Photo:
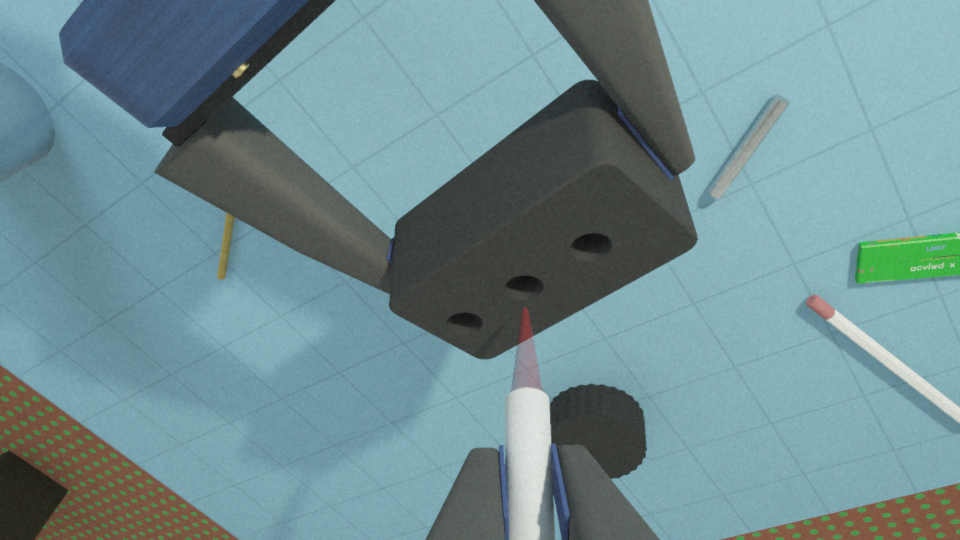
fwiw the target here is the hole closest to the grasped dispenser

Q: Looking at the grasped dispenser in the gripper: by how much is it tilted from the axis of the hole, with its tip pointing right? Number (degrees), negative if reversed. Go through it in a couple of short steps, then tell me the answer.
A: Tip at (525, 309)
50 mm back along its center line: (528, 462)
If it were straight, that would be at (537, 462)
The difference has a component of 9.2 px left
At about 3.83 px/mm, that's 9.2 / 3.83 = 2.4 mm
Its tail end leans asin(2.4 / 50) = 3° that way, so its tip points right
So: 3

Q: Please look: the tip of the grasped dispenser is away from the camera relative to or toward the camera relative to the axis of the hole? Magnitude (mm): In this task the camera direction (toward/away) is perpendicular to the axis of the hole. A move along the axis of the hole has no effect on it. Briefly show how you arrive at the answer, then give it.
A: Tip at (525, 309), hole at (523, 287)
Gap along the axis ≈ 4.9 mm
Pushed straight in, it lands at (524, 297)
Its miss has a component of 9.1 px away from the camera
Scale that way ≈ 2.0 px/mm
Offset = 9.1 / 2.0 = 4.6 mm
So: away, 4.6 mm

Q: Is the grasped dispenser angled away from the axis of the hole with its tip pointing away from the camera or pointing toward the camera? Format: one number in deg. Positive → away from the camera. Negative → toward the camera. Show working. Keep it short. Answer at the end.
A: If it were straight, the grasped dispenser would be seen about 53° from end-on
It's seen about 53° from end-on
Its tail end leans 53 - 53 = 0°
So: 0

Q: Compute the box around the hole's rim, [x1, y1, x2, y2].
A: [504, 275, 543, 299]

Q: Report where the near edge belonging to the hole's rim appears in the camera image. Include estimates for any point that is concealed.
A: (522, 275)

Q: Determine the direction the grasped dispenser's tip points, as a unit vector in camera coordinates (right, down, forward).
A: [0.02, -0.76, 0.65]

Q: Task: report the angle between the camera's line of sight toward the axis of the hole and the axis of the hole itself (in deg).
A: 51 degrees

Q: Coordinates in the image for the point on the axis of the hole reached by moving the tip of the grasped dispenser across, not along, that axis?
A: (524, 300)

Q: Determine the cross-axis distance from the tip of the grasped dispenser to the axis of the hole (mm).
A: 4.6 mm
